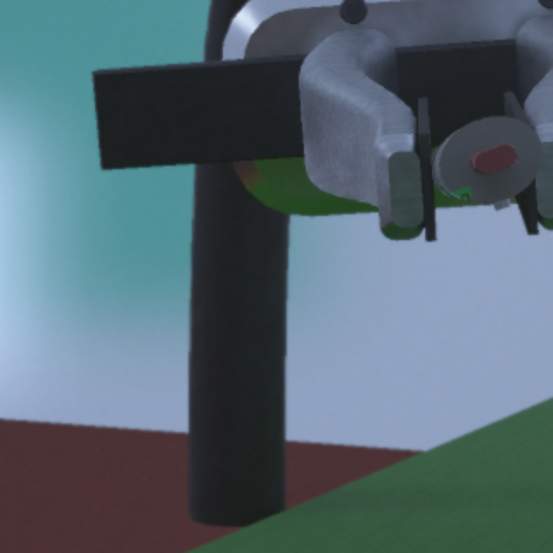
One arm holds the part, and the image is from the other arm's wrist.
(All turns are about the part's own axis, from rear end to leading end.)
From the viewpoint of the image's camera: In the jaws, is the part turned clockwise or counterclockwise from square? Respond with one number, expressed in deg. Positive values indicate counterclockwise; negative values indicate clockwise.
16
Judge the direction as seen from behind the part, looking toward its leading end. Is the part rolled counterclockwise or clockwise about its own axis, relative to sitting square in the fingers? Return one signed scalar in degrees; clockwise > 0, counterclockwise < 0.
16
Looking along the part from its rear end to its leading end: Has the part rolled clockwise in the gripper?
yes
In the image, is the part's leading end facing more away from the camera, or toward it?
toward
